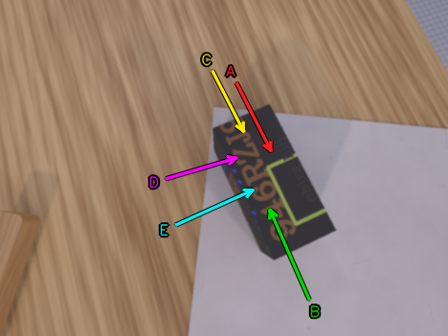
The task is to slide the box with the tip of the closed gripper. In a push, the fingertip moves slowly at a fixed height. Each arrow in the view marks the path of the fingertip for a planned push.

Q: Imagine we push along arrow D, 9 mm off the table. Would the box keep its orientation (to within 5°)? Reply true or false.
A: false
